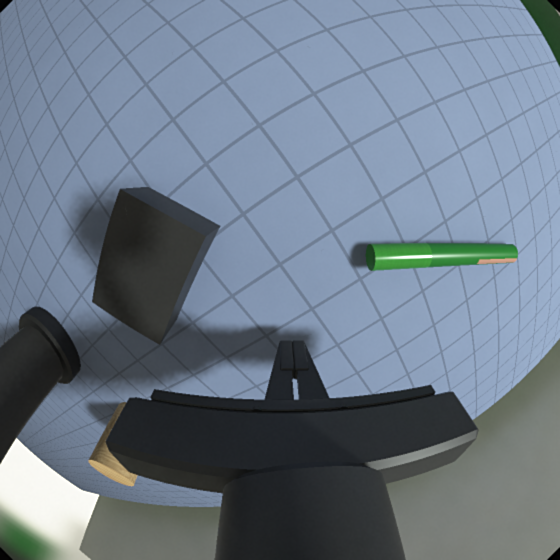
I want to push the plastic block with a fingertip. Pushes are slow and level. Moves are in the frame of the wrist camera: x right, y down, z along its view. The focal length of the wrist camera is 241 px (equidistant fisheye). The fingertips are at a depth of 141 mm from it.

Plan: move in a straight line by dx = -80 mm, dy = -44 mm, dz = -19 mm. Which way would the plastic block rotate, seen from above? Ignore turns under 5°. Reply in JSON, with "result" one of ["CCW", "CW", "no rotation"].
{"result": "no rotation"}

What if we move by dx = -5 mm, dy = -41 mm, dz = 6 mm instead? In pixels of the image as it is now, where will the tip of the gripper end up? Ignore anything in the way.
(283, 277)

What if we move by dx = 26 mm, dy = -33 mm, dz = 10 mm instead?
(331, 289)

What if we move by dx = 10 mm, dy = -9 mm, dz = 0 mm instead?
(308, 330)
